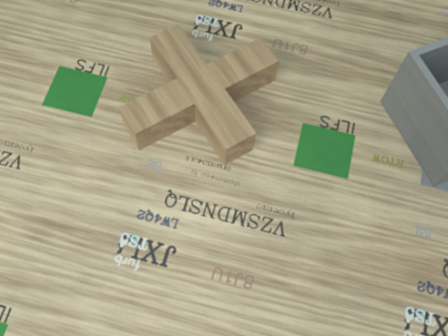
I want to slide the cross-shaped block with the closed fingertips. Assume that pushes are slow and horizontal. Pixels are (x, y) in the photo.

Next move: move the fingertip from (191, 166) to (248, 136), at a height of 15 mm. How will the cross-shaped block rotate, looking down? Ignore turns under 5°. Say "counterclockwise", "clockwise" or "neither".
counterclockwise
